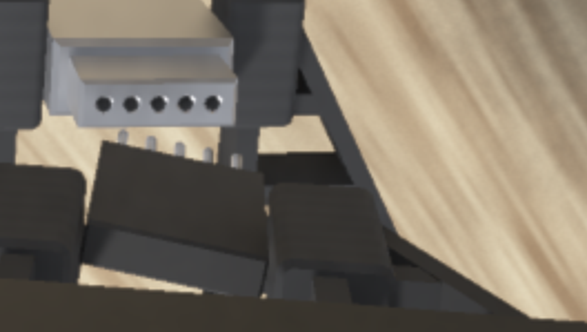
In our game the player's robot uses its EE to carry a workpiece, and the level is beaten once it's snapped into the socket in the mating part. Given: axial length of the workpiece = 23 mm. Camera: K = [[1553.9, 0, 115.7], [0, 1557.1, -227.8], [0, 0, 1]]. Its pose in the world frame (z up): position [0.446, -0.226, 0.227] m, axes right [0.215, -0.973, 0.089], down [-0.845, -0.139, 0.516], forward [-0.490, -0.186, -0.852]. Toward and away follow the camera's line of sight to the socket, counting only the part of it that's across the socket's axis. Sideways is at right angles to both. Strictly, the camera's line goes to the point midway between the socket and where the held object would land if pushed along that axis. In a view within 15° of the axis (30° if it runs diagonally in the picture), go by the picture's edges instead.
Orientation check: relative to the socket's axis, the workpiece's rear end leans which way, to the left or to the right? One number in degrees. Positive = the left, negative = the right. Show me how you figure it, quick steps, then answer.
Tip at (179, 146)
20 mm back along its center line: (174, 242)
If it were straight, that would be at (235, 241)
The difference has a component of 53.2 px to the left
At about 13.37 px/mm, that's 53.2 / 13.37 = 4.0 mm
Its rear end leans asin(4.0 / 20) = 12° that way, so its tip points to the right
Answer: +12
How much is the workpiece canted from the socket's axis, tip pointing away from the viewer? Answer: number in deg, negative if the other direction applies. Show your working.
Tip at (179, 146)
20 mm back along its center line: (174, 242)
If it were straight, that would be at (235, 241)
The difference has a component of 28.0 px toward the viewer
At about 12.33 px/mm, that's 28.0 / 12.33 = 2.3 mm
Its rear end leans asin(2.3 / 20) = 7° that way, so its tip points away from the viewer
Answer: +7
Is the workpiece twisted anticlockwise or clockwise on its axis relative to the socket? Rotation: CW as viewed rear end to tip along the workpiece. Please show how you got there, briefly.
Across its tip, its midline runs from (117, 133) to (241, 160)
Matched to the socket, that would run from (116, 142) to (243, 151)
So it's rolled about 8° clockwise
Answer: clockwise
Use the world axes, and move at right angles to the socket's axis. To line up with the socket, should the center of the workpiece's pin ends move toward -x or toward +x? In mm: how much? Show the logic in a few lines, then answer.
Move to the right ≈ 0.3 mm, along [0.57, -0.78, -0.26]
Move away from the viewer ≈ -1.9 mm, along [-0.71, -0.63, 0.32]
x: 0.3 × 0.57 + -1.9 × -0.71 = 1.5 mm
Answer: +x, 1.5 mm
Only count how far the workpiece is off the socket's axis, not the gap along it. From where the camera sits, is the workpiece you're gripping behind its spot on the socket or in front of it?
Behind
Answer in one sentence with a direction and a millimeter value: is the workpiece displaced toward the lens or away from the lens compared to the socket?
It is displaced 1.9 mm away from the lens.
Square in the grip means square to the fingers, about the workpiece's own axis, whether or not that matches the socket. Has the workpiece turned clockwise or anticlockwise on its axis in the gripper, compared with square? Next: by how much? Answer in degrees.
clockwise, 8°
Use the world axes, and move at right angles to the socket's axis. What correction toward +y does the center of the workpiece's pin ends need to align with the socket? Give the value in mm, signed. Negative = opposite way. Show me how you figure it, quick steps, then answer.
Move to the right ≈ 0.3 mm, along [0.57, -0.78, -0.26]
Move away from the viewer ≈ -1.9 mm, along [-0.71, -0.63, 0.32]
y: 0.3 × -0.78 + -1.9 × -0.63 = 1.0 mm
Answer: +1.0
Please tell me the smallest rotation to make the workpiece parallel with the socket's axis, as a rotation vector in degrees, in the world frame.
[12, 2, -5]
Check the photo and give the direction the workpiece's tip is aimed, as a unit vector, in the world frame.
[-0.37, -0.23, -0.90]
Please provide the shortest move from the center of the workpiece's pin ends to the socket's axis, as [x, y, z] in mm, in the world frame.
[1.6, 1.0, -0.7]
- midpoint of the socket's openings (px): (159, 104)
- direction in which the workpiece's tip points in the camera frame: [0.06, -0.12, 0.99]
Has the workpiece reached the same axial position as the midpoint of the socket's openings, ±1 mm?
no
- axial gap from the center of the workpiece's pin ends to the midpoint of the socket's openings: 6.0 mm
